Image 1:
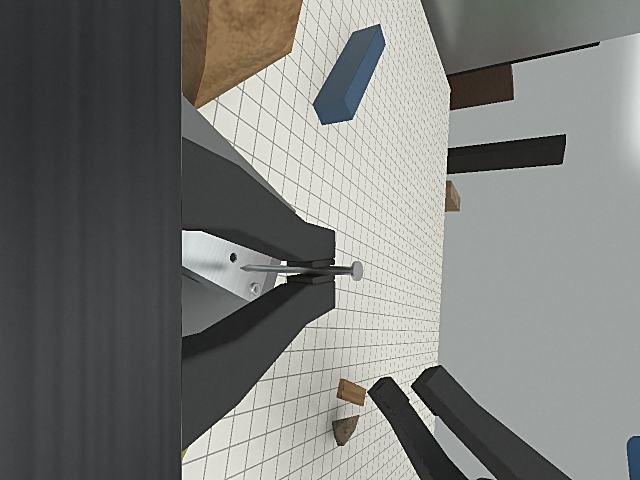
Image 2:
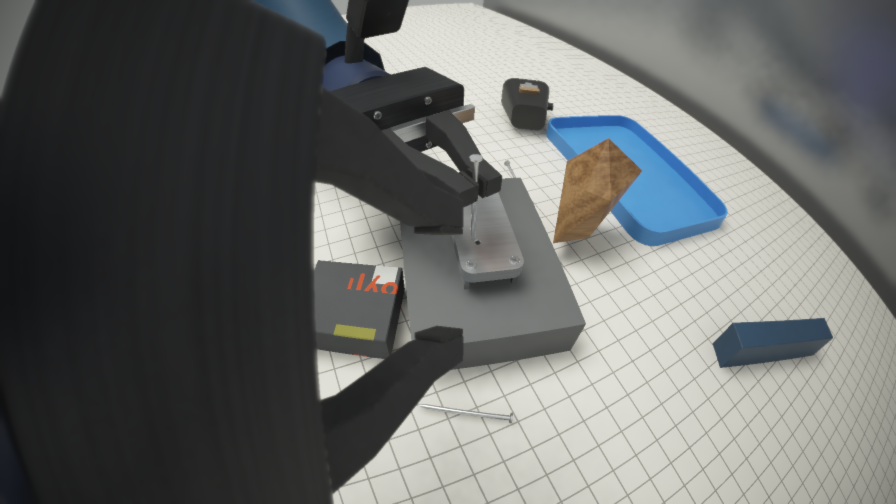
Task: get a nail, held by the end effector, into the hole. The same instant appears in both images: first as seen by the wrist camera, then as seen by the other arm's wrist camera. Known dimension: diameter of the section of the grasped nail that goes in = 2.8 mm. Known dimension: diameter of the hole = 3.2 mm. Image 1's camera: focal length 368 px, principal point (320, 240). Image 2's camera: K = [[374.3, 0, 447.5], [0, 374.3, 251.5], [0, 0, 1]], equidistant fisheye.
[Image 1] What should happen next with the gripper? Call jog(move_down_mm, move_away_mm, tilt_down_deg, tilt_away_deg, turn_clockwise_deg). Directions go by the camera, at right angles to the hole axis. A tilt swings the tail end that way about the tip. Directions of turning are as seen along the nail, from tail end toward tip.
jog(-3.9, -0.5, 1, 5, 0)
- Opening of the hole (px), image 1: (233, 257)
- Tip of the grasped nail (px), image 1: (240, 268)
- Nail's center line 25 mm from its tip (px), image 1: (290, 269)
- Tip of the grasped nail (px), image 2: (472, 241)
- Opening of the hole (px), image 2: (477, 242)
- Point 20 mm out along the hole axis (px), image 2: (480, 215)
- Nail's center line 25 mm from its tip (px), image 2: (474, 204)
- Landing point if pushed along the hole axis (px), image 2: (472, 245)
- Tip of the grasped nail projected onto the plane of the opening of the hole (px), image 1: (234, 267)
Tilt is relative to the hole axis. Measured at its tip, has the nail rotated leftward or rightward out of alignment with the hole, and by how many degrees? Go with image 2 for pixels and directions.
Rightward, 2°
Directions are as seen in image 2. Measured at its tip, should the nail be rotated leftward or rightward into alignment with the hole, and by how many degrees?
Leftward, 2°
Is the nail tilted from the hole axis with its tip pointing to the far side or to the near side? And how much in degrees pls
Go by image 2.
Near side, 5 degrees
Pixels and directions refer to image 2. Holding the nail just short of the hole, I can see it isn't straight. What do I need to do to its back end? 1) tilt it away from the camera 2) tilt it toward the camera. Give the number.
2
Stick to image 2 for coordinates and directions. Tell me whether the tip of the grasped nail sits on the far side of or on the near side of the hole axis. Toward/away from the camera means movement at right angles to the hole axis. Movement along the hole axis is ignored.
Near side
